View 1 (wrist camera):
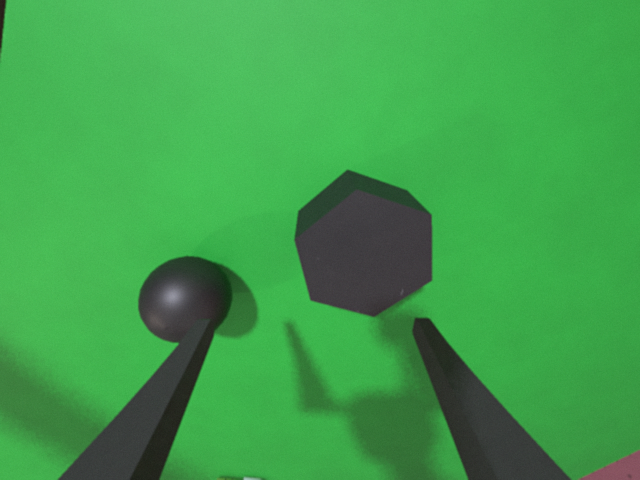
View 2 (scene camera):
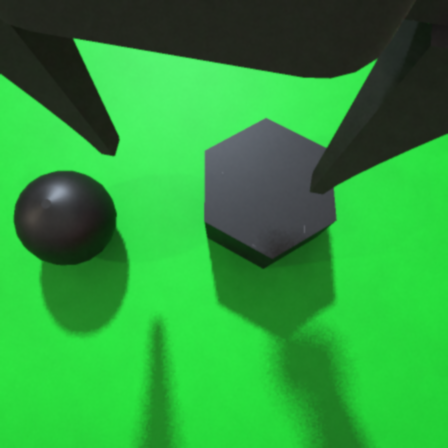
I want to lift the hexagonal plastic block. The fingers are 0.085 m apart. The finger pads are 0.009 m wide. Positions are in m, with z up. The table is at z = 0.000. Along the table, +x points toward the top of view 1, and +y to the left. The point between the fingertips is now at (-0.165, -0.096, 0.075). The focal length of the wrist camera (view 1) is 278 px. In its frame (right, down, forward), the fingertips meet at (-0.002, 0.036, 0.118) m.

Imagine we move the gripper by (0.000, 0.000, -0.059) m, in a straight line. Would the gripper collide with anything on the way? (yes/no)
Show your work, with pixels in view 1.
Path of the gripper's tip: (314, 324) to (313, 254)
Height above the table: 0.075 m to 0.016 m
After 0.037 m, a finger hits the hexagonal plastic block at (399, 281).
Answer: yes

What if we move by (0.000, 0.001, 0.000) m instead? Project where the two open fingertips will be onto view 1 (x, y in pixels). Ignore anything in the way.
(211, 325) and (411, 324)
